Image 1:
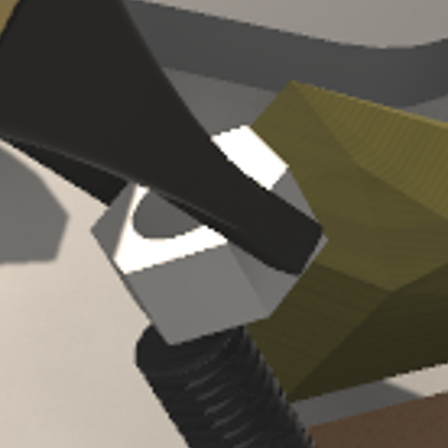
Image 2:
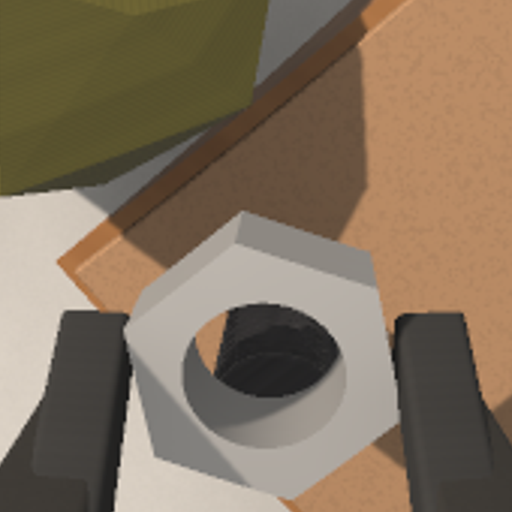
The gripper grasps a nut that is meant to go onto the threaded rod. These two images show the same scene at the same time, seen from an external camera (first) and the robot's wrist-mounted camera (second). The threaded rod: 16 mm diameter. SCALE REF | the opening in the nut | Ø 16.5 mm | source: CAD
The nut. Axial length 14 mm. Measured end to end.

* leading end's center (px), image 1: (229, 272)
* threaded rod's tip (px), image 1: (183, 333)
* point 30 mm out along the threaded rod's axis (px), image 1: (81, 167)
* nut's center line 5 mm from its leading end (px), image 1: (214, 245)
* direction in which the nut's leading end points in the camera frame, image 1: [0.45, 0.68, 0.58]
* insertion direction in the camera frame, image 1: [0.45, 0.68, 0.58]
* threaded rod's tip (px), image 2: (275, 414)
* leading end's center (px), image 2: (268, 332)
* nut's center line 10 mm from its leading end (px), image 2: (265, 365)
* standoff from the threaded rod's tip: 1.3 mm
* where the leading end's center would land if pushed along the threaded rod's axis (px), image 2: (268, 328)
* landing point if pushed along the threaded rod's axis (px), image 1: (233, 279)

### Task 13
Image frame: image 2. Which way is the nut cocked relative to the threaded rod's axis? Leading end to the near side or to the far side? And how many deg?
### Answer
0°

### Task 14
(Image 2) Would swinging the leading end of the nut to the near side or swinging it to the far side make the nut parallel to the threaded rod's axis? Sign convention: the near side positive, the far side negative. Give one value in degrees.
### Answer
0

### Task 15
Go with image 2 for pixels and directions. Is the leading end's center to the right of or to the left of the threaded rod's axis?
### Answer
left

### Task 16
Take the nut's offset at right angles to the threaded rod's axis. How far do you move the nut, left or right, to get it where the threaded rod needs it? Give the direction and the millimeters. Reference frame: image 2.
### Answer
1.5 mm right

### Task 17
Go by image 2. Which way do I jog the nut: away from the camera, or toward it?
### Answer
away

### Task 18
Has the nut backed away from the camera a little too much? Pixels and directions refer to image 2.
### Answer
No

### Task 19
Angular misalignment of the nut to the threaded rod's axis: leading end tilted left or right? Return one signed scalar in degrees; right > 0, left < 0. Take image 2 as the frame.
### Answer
0

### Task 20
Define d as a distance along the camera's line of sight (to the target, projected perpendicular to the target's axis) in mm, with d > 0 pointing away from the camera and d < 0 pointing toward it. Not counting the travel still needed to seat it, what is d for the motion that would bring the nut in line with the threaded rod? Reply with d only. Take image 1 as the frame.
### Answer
-5.2
